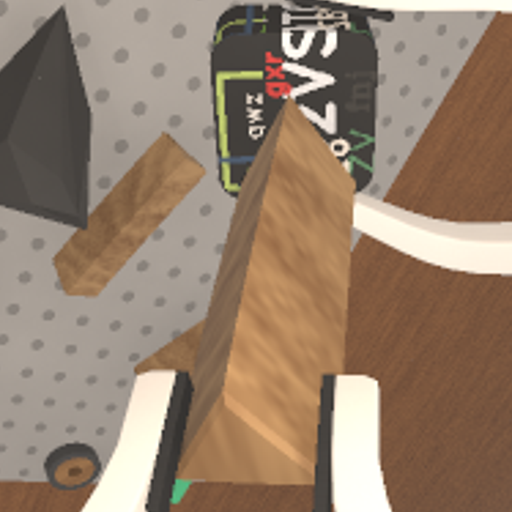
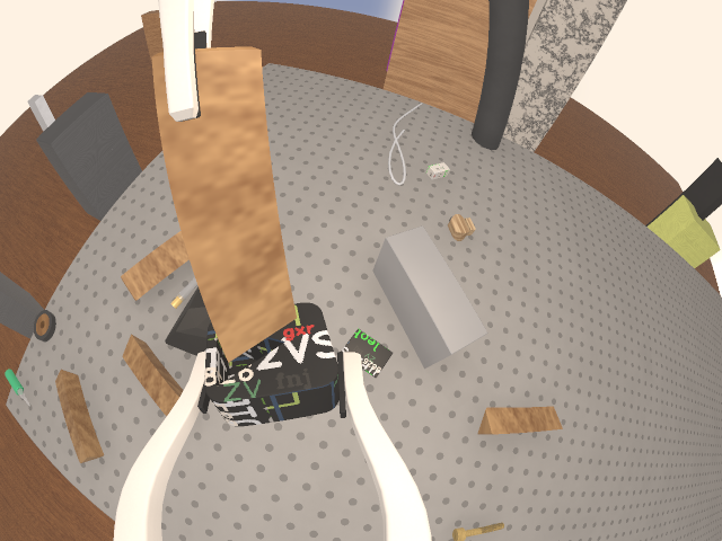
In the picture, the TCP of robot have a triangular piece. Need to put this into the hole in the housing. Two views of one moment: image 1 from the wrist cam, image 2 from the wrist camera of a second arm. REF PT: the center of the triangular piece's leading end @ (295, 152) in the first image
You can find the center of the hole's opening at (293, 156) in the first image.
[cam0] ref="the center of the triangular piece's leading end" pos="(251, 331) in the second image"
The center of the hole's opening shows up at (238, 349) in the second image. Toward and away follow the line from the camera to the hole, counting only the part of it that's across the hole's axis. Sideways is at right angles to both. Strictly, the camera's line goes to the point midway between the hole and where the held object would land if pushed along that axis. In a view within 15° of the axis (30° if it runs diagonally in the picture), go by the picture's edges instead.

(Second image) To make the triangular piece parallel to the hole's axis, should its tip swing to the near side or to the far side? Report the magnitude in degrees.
far side, 9.2 degrees
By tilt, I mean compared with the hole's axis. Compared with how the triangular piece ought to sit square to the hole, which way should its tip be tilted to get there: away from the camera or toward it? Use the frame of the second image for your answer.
Away from the camera
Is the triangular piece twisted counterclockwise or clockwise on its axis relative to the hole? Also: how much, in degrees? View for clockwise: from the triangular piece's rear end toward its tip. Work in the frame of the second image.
counterclockwise, 3.7 degrees
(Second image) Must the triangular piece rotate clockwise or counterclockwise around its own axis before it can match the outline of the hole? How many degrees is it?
clockwise, 3.7 degrees
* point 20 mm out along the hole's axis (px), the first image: (296, 196)
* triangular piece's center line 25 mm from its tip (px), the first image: (284, 210)
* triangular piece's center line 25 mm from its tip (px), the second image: (234, 273)
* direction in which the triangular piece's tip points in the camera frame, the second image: [0.04, 0.87, 0.50]
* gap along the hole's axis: 9.9 mm
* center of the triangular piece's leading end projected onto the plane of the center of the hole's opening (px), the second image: (256, 347)
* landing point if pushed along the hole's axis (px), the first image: (294, 133)
